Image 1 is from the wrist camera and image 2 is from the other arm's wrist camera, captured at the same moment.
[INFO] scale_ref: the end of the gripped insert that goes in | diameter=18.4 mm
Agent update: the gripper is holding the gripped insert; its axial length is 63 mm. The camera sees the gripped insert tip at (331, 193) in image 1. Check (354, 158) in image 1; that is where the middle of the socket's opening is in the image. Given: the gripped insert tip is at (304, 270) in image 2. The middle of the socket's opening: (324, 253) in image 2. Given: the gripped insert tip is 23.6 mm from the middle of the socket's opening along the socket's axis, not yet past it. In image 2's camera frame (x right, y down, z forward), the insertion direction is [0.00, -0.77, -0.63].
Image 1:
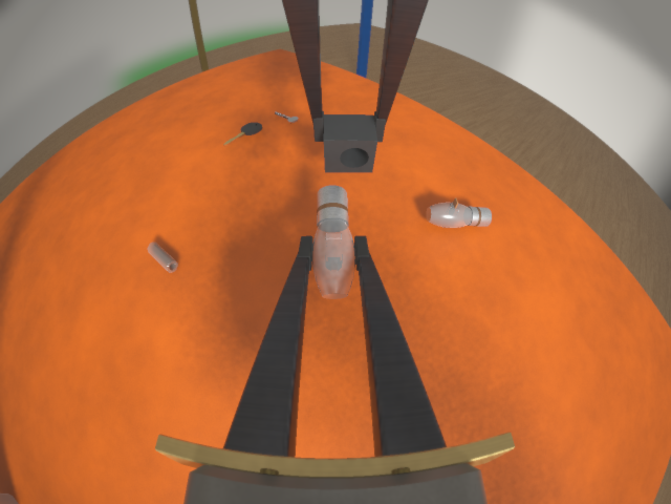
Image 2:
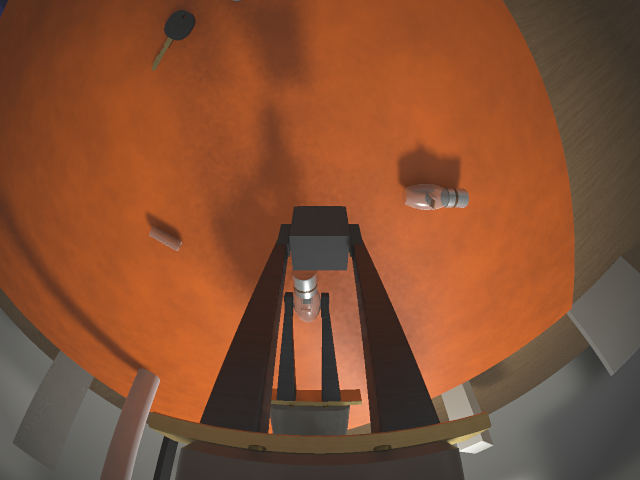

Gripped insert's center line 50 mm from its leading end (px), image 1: (334, 272)
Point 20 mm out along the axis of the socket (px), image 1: (356, 181)
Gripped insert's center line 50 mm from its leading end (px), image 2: (307, 308)
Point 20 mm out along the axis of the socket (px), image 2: (324, 274)
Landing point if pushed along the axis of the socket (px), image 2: (302, 246)
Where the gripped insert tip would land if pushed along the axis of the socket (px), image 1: (331, 165)
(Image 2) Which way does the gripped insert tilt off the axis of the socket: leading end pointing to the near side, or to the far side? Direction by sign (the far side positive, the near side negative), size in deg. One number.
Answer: -3
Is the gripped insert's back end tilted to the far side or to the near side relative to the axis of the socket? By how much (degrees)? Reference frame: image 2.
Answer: Far side, 3°
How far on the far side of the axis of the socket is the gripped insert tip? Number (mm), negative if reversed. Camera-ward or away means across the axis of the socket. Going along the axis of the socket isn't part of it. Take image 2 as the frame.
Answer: 7.3
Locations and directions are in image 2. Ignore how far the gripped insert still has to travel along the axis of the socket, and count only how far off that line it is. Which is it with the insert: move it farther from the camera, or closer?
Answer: Move it closer to the camera, 7.3 mm.
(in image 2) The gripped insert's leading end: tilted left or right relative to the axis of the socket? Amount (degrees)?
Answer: Left, 1°
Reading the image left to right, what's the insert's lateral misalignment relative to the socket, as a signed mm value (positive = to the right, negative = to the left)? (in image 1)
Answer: -14.8 mm
